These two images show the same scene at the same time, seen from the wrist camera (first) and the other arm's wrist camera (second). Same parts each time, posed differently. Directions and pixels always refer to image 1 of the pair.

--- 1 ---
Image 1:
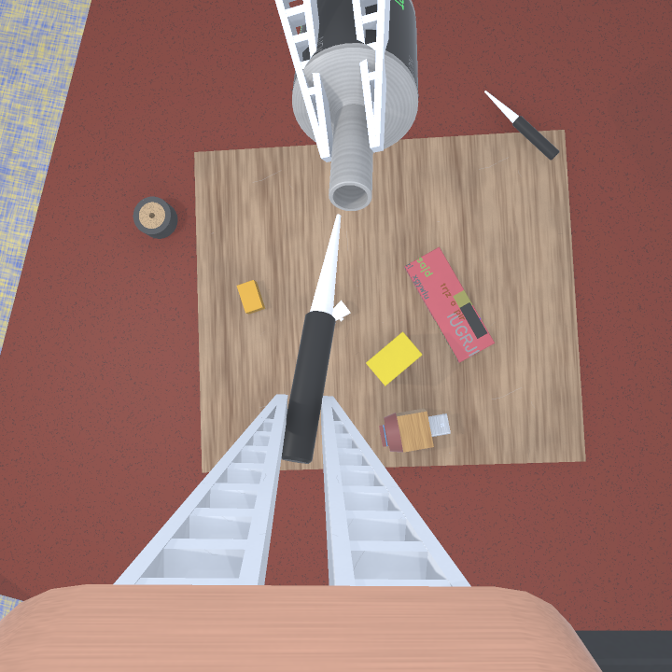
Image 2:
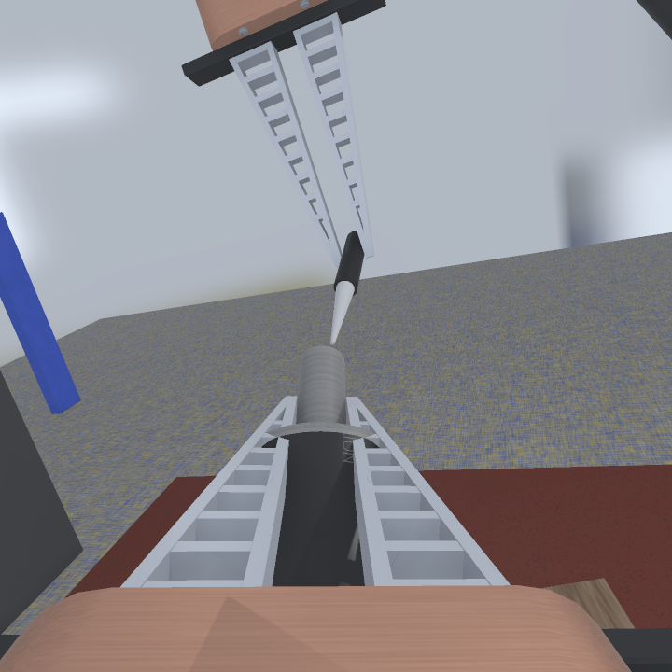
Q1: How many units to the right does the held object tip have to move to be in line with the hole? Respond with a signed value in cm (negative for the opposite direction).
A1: 0.44

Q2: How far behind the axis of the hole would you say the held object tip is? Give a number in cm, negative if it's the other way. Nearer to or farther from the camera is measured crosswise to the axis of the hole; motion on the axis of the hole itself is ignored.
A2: 0.03

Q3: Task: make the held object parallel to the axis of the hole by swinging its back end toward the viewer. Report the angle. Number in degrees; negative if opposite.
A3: 8

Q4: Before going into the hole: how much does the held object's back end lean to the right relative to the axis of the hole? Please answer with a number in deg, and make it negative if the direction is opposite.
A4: -6

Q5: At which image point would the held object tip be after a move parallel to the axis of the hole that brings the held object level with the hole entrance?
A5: (339, 197)

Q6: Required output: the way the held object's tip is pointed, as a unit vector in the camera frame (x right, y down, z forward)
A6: [0.15, -0.94, 0.31]

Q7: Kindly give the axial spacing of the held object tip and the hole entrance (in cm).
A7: 0.98

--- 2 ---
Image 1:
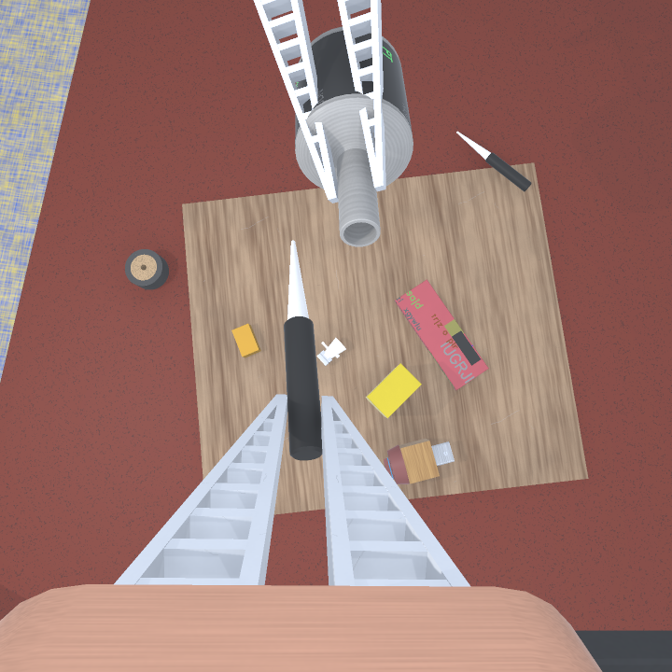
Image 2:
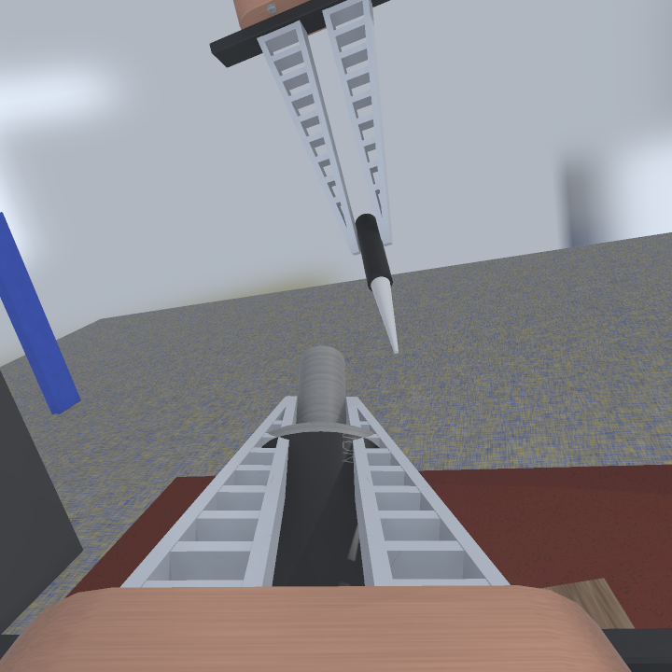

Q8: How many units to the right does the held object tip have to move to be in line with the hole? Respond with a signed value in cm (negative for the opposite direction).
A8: 3.02

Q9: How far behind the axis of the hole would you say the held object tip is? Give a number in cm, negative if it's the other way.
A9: 0.41

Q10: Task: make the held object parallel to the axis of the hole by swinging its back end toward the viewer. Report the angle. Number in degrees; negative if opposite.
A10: -2

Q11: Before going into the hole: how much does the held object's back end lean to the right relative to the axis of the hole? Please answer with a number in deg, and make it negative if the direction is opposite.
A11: 4

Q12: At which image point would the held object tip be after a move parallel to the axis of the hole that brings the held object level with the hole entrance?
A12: (293, 241)

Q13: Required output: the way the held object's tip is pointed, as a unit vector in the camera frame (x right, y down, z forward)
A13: [-0.10, -0.83, 0.54]

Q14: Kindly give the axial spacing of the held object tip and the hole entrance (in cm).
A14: 0.02

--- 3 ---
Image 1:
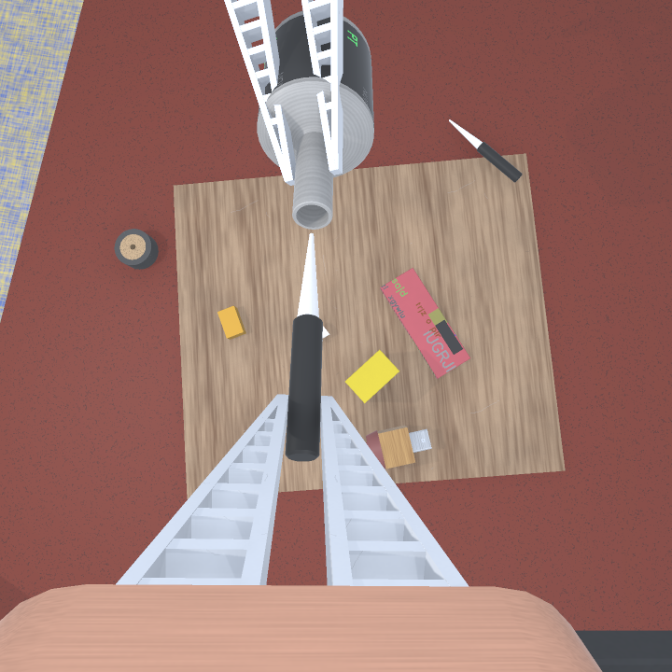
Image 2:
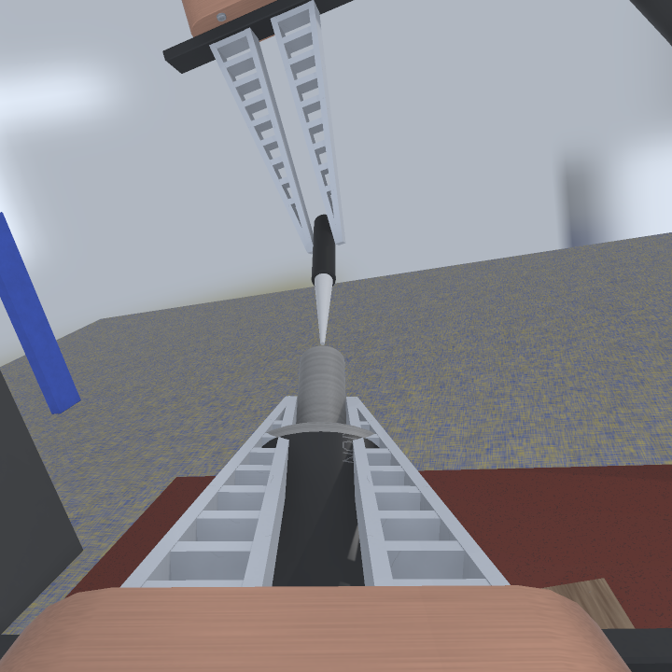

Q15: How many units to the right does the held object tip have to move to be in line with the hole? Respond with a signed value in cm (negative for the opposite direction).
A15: 0.00

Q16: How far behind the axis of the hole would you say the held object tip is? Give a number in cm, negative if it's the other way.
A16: 0.00

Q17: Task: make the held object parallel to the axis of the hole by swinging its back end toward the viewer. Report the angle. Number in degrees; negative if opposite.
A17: 0

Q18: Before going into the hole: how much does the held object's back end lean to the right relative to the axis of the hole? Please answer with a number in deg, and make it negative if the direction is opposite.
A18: 0

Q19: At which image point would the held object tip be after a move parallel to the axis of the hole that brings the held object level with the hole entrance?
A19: (312, 216)

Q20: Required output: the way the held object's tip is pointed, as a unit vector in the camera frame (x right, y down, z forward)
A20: [0.00, -0.87, 0.50]

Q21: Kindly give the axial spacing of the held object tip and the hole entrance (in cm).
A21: 1.06

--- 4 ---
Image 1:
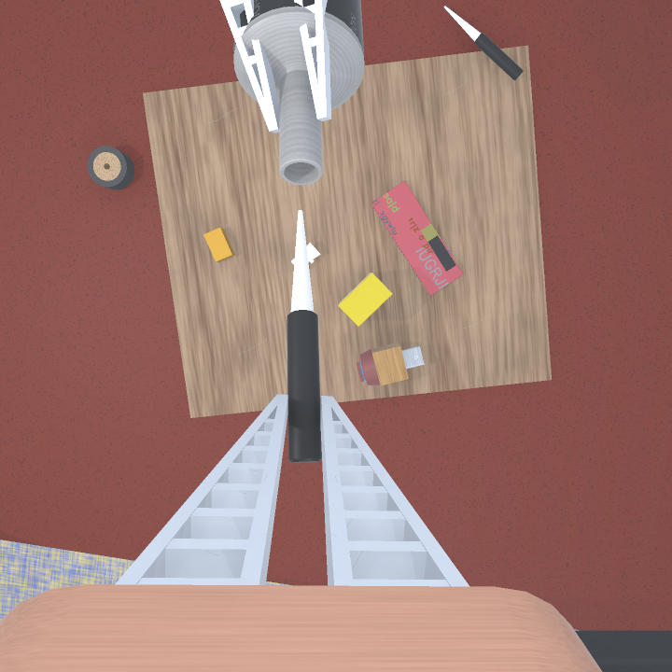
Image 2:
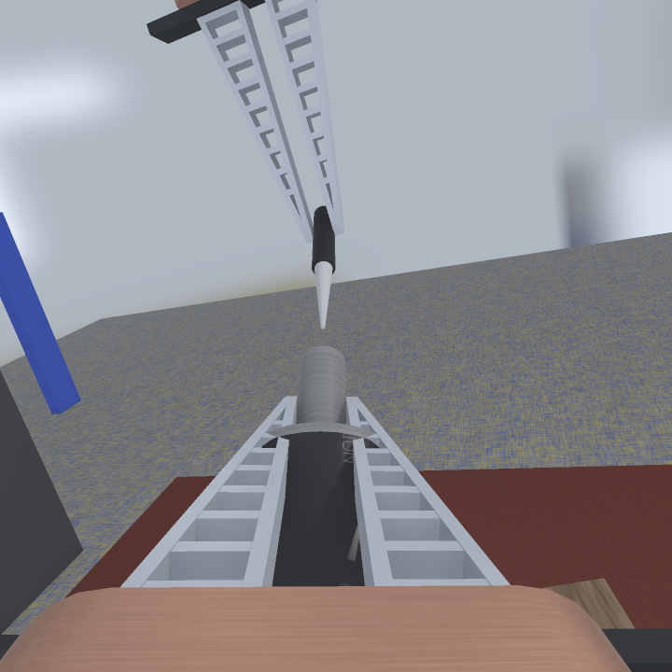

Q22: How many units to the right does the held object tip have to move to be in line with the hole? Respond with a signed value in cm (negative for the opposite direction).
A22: 0.06

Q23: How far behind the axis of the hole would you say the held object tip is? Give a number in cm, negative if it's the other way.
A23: -0.15

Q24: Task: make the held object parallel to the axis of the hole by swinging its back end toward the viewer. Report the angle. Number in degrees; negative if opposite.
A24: 0

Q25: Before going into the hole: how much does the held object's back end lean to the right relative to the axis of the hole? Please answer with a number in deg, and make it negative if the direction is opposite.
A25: 0

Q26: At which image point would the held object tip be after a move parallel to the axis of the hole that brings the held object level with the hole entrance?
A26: (299, 171)

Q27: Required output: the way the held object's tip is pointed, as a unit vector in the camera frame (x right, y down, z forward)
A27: [-0.04, -0.96, 0.29]

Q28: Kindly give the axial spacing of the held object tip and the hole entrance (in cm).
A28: 1.92
